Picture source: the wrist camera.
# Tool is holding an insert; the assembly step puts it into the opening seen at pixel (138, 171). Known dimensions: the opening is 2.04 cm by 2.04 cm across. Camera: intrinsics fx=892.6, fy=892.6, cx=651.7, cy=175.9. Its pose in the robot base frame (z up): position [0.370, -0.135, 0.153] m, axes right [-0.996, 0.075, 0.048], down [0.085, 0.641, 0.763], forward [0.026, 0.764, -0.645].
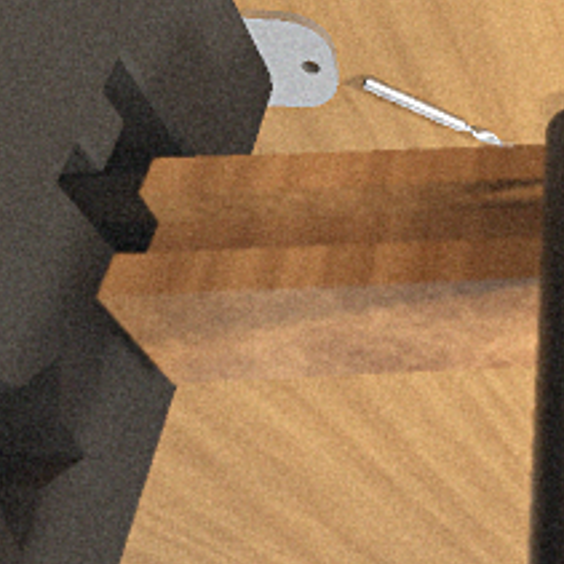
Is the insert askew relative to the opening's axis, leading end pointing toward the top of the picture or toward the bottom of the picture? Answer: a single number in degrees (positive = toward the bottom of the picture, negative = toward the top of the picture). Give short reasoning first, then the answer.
Leading end at [163, 272]
30 mm back along its center line: [411, 261]
If it were straight, that would be at [408, 256]
The difference has a component of 6.3 px toward the bottom of the picture
At about 8.17 px/mm, that's 6.3 / 8.17 = 0.8 mm
Its tail end leans asin(0.8 / 30) = 2° that way, so its leading end points toward the top of the picture
Answer: -2
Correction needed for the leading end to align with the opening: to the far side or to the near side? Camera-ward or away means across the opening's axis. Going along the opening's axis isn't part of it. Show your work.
Leading end at [163, 272], opening at [138, 171]
Gap along the axis ≈ 3.9 mm
Pushed straight in, it lands at [131, 274]
Its miss has a component of 12.3 px to the near side
Scale that way ≈ 4.72 px/mm
Offset = 12.3 / 4.72 = 2.6 mm
Answer: Far side
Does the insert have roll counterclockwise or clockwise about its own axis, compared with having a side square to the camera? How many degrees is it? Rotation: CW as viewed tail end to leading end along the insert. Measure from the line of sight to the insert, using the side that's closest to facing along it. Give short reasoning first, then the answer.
Across its leading end, its midline runs from [137, 343] to [186, 208]
Square to the camera, that would run from [163, 353] to [163, 191]
So it's rolled about 35° clockwise
Answer: 35° clockwise
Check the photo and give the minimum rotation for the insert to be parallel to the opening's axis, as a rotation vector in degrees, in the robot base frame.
[0, 0, 2]
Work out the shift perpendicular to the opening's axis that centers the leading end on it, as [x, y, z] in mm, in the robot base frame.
[-0.2, -6.0, -11.4]
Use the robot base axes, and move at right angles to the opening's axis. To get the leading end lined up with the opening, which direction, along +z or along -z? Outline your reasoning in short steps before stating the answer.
Move toward the bottom of the picture ≈ -12.6 mm, along [0.02, 0.63, 0.77]
Move to the far side ≈ 2.6 mm, along [0.02, 0.77, -0.63]
z: -12.6 × 0.77 + 2.6 × -0.63 = -11.3 mm
Answer: -z
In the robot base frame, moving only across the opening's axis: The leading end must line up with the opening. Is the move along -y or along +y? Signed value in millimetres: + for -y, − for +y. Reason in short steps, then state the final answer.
Move toward the bottom of the picture ≈ -12.6 mm, along [0.02, 0.63, 0.77]
Move to the far side ≈ 2.6 mm, along [0.02, 0.77, -0.63]
y: -12.6 × 0.63 + 2.6 × 0.77 = -5.9 mm
Answer: 5.9
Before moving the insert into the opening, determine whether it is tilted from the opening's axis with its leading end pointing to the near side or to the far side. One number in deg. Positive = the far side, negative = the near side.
-2
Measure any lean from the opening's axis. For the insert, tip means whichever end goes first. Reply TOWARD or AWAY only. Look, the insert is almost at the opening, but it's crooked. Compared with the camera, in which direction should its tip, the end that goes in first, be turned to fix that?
AWAY
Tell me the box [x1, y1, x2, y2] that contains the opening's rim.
[70, 61, 192, 280]
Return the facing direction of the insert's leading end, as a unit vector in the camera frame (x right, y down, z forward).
[-1.00, 0.04, -0.03]
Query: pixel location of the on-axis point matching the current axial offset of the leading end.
[169, 169]
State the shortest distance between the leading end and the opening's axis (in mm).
12.9
